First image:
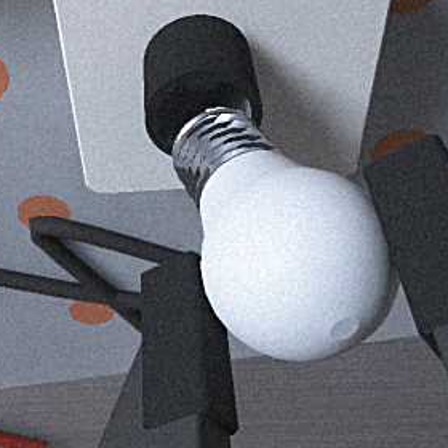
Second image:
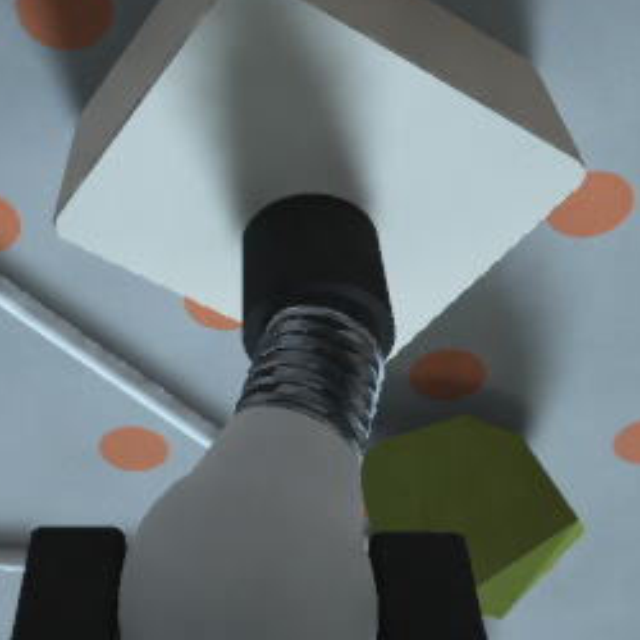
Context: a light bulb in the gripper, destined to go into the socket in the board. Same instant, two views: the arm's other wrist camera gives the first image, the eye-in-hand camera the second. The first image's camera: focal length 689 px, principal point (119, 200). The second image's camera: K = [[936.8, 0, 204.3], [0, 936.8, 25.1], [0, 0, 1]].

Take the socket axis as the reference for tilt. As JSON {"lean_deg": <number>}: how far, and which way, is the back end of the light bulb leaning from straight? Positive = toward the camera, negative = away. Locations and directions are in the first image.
{"lean_deg": 9}
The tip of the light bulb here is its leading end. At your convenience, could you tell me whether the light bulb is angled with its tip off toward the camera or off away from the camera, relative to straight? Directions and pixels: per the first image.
Away
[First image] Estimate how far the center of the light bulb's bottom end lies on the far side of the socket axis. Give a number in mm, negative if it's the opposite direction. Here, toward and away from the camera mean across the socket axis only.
+2.5
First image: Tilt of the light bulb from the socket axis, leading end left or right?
Left
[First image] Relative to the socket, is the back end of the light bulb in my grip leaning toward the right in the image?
Yes
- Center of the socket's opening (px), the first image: (203, 118)
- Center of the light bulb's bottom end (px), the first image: (214, 146)
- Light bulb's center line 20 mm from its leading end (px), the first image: (267, 221)
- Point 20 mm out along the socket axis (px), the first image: (215, 214)
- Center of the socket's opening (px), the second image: (318, 337)
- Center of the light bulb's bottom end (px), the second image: (324, 348)
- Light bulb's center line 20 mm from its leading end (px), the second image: (274, 510)
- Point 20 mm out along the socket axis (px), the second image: (334, 498)
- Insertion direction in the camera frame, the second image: [0.03, -0.50, 0.86]
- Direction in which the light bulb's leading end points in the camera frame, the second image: [0.34, -0.49, 0.81]
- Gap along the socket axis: 4.0 mm
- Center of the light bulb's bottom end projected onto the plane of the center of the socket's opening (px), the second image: (321, 320)
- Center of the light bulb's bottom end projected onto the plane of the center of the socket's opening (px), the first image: (212, 130)
